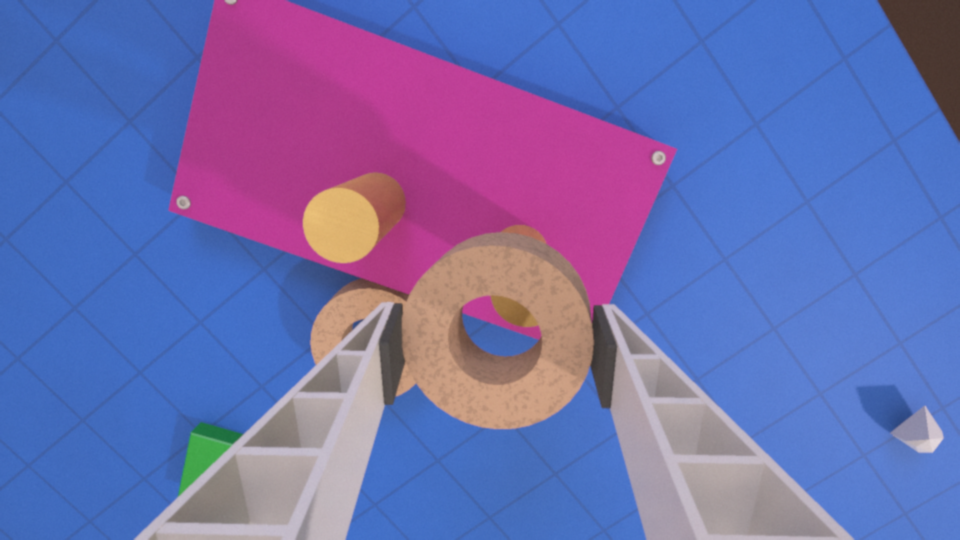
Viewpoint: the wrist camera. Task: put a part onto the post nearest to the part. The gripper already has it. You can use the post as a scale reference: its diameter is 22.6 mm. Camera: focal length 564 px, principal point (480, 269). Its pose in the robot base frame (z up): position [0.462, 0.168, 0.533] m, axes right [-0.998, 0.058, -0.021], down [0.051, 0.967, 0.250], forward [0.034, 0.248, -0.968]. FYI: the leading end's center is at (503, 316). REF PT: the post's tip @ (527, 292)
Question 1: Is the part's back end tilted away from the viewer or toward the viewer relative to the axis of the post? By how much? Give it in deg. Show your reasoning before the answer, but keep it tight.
Leading end at (503, 316)
10 mm back along its center line: (499, 328)
If it were straight, that would be at (504, 329)
The difference has a component of 1.2 px toward the viewer
At about 3.49 px/mm, that's 1.2 / 3.49 = 0.3 mm
Its back end leans asin(0.3 / 10) = 2° that way, so its leading end points away from the viewer
Answer: toward, 2°

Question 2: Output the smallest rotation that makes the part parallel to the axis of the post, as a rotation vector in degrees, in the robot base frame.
[-1, -8, 0]

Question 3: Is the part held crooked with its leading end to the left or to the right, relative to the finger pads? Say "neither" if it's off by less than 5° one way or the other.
right

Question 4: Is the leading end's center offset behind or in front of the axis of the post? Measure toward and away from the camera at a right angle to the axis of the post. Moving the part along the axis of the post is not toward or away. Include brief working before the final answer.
Leading end at (503, 316), post at (527, 292)
Gap along the axis ≈ 10.7 mm
Pushed straight on, it lands at (503, 305)
Its miss has a component of 10.1 px away from the viewer
Scale that way ≈ 3.13 px/mm
Offset = 10.1 / 3.13 = 3.2 mm
Answer: behind

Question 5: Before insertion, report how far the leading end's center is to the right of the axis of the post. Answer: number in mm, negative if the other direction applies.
-7.9

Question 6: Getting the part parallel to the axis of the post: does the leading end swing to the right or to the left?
left

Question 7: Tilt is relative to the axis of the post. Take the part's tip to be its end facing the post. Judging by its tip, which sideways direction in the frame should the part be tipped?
Left

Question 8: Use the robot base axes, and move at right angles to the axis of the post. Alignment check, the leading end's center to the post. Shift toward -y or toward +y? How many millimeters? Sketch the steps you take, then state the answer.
Move to the right ≈ 7.9 mm, along [-1.00, -0.08, 0.00]
Move away from the viewer ≈ -3.2 mm, along [-0.08, 1.00, 0.00]
y: 7.9 × -0.08 + -3.2 × 1.0 = -3.8 mm
Answer: -y, 3.8 mm
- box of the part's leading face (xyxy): [420, 232, 590, 395]
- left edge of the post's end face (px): (490, 296)
